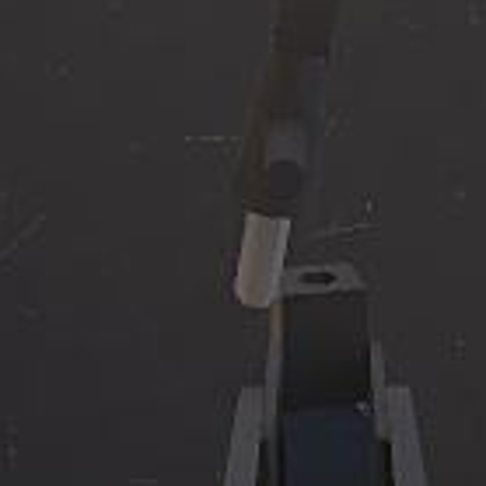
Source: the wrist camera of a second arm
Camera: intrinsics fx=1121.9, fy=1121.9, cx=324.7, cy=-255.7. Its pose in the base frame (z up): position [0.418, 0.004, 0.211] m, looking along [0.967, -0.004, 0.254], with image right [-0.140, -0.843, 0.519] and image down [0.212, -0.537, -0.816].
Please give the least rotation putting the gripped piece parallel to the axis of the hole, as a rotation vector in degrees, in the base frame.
[-9, 11, -8]
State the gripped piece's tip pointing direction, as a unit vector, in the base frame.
[0.32, -0.38, -0.87]
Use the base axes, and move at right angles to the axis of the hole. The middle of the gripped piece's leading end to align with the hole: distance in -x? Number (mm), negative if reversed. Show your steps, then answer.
Move right ≈ 5.9 mm, along [-0.10, -0.83, 0.54]
Move away from the camera ≈ 13.6 mm, along [0.99, -0.04, 0.13]
x: 5.9 × -0.1 + 13.6 × 0.99 = 12.9 mm
Answer: -12.9
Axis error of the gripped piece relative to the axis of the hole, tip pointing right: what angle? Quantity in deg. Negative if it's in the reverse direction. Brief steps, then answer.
Tip at (255, 296)
20 mm back along its center line: (292, 84)
If it were straight, that would be at (251, 67)
The difference has a component of 41.1 px right
At about 11.11 px/mm, that's 41.1 / 11.11 = 3.7 mm
Its tail end leans asin(3.7 / 20) = 11° that way, so its tip points left
Answer: -11
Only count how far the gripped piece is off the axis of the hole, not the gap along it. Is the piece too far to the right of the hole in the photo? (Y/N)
N
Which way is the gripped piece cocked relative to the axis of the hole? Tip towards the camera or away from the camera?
away
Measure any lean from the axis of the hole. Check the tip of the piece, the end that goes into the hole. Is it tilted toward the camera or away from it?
Away from it
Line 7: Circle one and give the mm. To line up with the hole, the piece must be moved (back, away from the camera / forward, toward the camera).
Back, away from the camera, 13.6 mm
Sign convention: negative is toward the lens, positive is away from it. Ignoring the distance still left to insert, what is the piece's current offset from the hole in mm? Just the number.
-13.6
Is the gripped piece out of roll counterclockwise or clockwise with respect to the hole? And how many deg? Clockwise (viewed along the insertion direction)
Hard to tell from this view: somewhere between 40 degrees clockwise and 2 degrees clockwise. I'd look again from closer, or from another side.
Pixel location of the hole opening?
(316, 278)
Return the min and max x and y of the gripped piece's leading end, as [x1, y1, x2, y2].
[235, 284, 275, 308]
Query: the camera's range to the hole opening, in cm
12.6 cm
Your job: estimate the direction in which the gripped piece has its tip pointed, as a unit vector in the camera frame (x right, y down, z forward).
[-0.17, 0.98, 0.09]
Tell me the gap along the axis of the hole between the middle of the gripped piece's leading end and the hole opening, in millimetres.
3.1 mm
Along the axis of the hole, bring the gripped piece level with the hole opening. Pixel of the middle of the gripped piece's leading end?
(255, 333)
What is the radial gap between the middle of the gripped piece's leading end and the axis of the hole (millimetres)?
14.8 mm
